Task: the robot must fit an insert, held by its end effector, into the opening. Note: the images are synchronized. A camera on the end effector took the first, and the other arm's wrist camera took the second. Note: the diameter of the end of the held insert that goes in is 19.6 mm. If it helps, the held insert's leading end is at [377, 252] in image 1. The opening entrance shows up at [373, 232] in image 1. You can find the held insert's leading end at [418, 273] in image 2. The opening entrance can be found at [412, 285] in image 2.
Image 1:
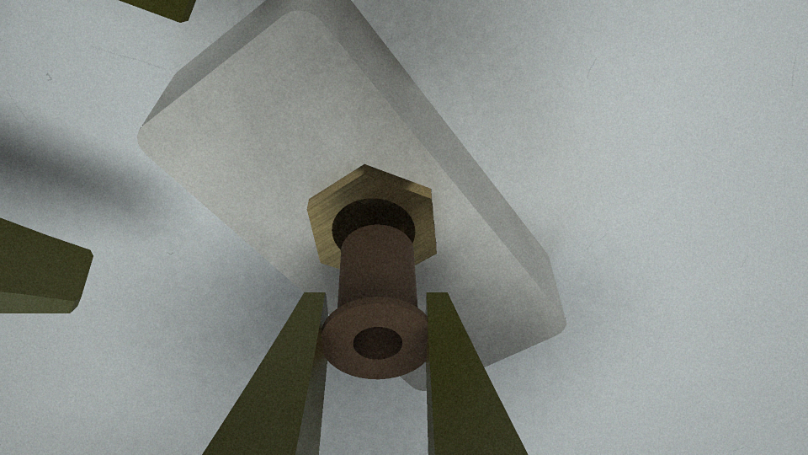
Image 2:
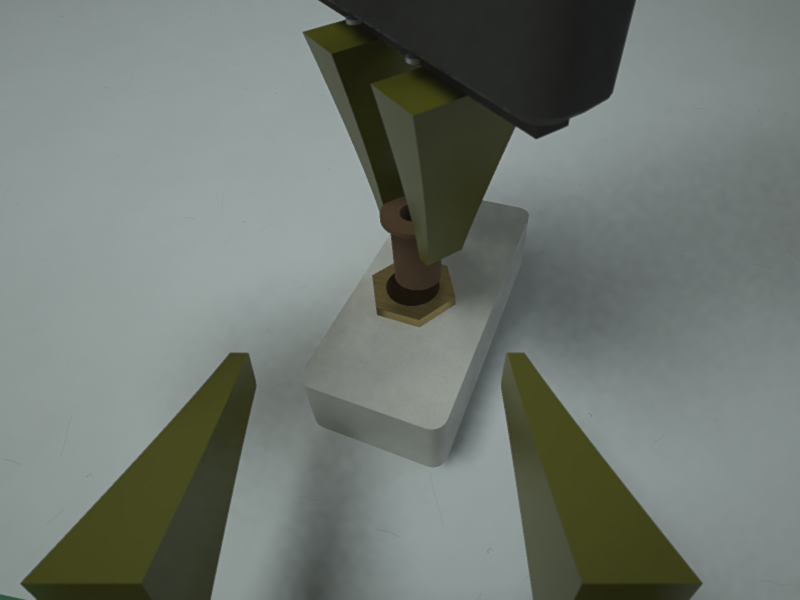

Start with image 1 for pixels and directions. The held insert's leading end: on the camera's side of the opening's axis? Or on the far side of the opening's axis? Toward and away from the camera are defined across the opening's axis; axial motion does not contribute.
far side
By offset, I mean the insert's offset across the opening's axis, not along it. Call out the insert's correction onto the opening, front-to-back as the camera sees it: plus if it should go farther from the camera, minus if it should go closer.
-3.6 mm
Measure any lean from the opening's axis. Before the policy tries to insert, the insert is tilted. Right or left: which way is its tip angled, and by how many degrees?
Left, 2 degrees
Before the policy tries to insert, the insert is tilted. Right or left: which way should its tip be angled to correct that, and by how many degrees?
Right, 2 degrees
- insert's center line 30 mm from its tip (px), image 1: [377, 338]
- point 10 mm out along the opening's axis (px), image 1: [372, 256]
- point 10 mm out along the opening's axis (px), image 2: [411, 269]
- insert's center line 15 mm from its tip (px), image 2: [416, 246]
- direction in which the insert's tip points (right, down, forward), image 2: [0.07, 0.69, 0.72]
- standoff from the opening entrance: 4.4 mm
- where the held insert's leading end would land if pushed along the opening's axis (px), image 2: [418, 280]
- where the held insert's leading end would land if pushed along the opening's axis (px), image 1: [378, 242]
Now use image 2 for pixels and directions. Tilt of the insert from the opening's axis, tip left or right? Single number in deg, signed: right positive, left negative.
0
